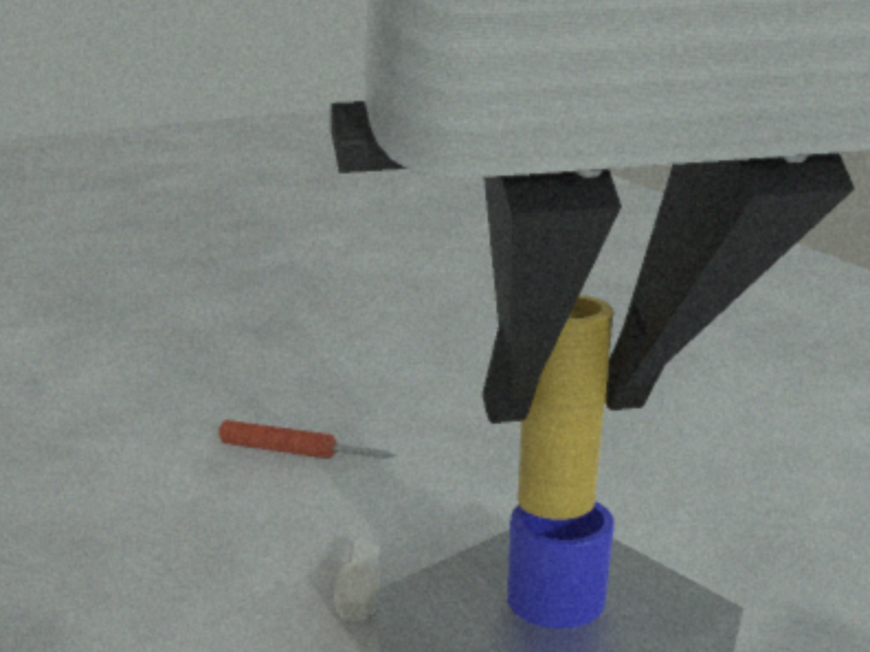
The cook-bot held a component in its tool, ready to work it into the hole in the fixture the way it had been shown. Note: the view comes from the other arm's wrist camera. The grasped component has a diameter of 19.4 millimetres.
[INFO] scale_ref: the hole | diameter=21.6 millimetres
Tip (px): (556, 499)
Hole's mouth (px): (562, 517)
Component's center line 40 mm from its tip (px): (567, 344)
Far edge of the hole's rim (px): (563, 497)
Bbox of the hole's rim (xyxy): [520, 497, 604, 539]
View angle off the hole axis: 60°
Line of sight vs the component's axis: 61°

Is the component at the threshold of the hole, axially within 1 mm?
No
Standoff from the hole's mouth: 7.3 mm
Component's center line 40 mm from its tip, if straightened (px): (567, 344)
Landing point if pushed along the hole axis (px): (554, 524)

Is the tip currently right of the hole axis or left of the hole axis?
Left

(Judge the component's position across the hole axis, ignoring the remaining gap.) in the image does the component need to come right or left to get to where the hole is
right

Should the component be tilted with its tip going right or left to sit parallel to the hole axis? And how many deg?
0°

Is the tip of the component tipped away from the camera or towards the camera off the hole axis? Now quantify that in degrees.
0°

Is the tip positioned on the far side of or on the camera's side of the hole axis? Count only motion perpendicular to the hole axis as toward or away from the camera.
Camera's side

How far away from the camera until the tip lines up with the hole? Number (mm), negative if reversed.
+3.6
